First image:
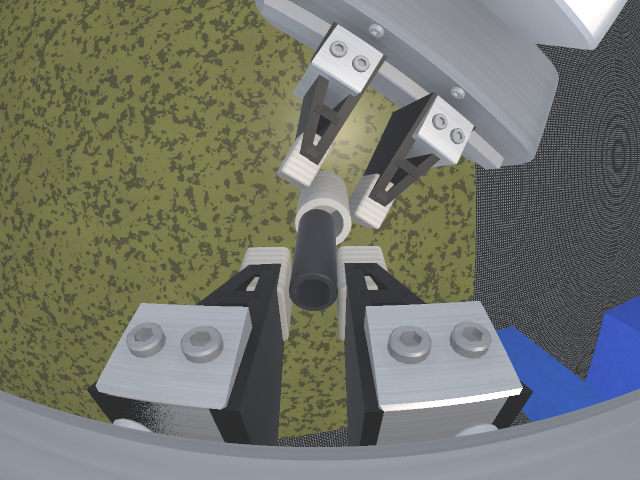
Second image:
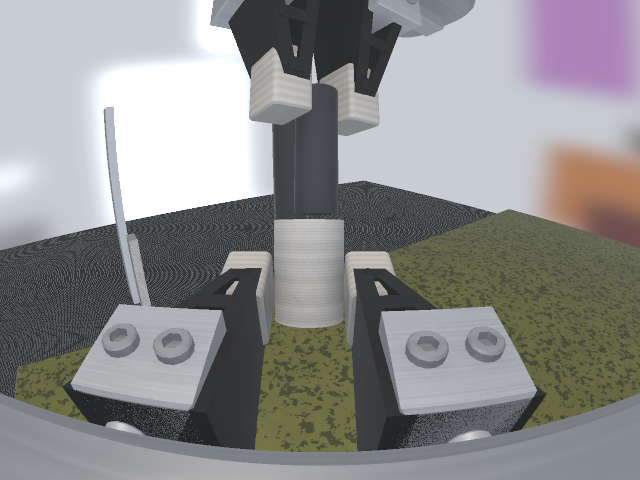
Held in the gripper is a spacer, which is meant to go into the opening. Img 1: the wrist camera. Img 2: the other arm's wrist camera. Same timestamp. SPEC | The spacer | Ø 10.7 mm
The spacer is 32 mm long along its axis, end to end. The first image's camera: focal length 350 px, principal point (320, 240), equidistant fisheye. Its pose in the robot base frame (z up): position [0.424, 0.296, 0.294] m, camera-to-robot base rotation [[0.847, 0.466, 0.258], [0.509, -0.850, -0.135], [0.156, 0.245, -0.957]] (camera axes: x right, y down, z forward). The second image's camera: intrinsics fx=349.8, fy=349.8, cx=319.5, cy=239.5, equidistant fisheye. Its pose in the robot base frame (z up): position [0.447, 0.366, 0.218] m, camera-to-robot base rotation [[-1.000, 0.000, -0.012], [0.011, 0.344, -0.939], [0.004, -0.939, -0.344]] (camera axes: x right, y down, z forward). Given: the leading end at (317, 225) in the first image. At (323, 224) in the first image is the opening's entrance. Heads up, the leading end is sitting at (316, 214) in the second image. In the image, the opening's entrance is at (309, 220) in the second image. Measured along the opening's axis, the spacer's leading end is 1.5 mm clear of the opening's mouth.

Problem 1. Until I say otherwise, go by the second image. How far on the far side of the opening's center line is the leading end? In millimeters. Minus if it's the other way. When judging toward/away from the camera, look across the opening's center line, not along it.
+1
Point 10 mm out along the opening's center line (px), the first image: (323, 241)
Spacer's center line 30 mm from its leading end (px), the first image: (313, 289)
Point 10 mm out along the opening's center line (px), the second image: (309, 178)
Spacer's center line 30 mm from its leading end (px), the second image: (316, 96)
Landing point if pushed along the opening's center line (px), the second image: (316, 220)
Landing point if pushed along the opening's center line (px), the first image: (317, 223)
